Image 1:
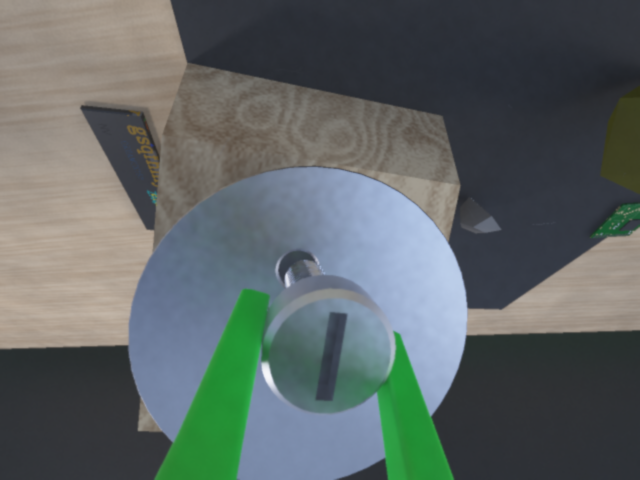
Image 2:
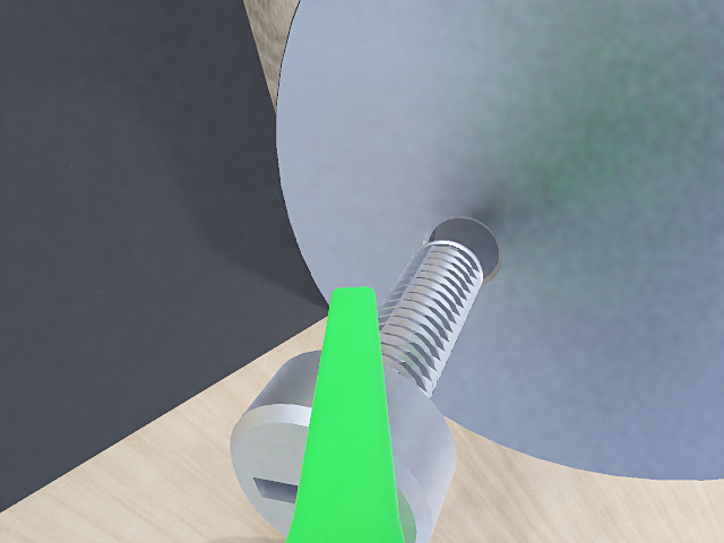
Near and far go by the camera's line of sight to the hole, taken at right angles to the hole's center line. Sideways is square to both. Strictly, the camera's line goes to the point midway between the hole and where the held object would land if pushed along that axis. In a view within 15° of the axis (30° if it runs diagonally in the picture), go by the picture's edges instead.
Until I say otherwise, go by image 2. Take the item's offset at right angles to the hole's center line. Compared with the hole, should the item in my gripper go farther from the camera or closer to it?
It should go farther from the camera.
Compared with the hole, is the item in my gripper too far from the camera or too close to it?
It's too close to the camera.
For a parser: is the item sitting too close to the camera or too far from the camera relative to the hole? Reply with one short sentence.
It is too close to the camera.
